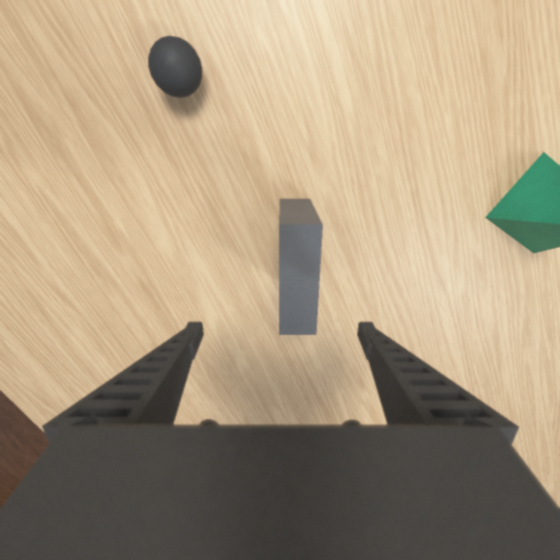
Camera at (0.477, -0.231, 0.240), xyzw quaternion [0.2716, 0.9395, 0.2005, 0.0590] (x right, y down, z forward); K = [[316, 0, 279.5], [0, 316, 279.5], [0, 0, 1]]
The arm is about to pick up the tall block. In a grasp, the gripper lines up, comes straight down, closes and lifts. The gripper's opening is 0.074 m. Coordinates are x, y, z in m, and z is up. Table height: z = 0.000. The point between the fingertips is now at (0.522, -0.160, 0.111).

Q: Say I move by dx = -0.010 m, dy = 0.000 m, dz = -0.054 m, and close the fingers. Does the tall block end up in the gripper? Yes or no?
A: Yes

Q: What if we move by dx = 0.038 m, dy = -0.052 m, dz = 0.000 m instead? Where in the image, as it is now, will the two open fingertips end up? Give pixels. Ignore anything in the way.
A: (66, 283) and (230, 283)

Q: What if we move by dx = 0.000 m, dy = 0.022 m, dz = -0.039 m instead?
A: (239, 319) and (359, 319)

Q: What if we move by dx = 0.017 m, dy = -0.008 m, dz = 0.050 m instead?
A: (116, 416) and (334, 416)

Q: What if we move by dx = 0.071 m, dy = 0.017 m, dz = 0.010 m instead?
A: (112, 423) and (254, 423)

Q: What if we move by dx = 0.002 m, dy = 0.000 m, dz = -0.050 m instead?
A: (219, 285) and (337, 285)

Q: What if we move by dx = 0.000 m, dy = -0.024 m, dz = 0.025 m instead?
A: (150, 318) and (343, 318)

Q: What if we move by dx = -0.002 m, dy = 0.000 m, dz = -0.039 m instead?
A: (221, 290) and (346, 290)
